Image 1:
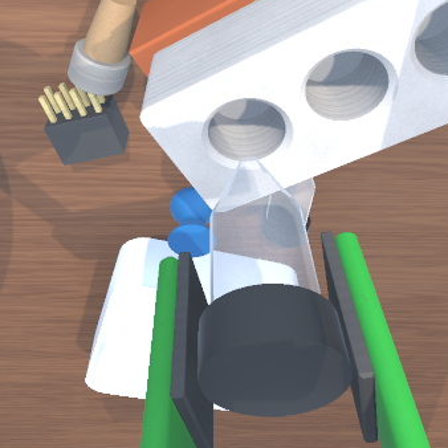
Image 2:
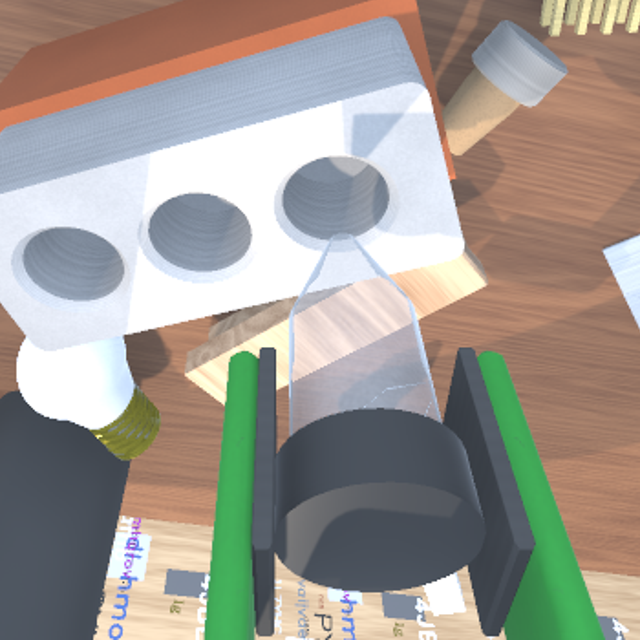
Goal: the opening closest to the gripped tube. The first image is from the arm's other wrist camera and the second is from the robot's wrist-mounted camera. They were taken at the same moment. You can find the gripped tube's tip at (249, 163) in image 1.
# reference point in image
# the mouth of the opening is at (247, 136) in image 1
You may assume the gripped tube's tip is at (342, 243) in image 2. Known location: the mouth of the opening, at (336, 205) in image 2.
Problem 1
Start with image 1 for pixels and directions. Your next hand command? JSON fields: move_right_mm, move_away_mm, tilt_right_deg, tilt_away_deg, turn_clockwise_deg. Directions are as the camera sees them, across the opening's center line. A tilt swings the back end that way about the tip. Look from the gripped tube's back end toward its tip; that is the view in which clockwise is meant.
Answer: {"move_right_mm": 0.4, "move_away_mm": 0.0, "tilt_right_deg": 0, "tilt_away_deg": 0, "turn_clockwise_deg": 0}

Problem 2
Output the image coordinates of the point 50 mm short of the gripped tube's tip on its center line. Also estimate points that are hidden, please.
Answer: (270, 348)

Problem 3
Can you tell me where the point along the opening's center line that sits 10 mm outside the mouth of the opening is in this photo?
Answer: (250, 158)

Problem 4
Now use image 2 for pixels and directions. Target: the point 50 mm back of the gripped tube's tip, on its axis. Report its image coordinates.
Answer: (373, 497)

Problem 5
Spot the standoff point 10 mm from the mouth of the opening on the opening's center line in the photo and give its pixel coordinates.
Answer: (339, 236)

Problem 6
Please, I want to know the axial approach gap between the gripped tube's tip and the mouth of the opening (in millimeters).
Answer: 12.2 mm

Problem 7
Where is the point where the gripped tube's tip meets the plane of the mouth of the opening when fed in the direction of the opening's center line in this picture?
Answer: (338, 205)

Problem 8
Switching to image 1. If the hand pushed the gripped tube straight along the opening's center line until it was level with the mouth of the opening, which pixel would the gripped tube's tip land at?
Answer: (246, 136)
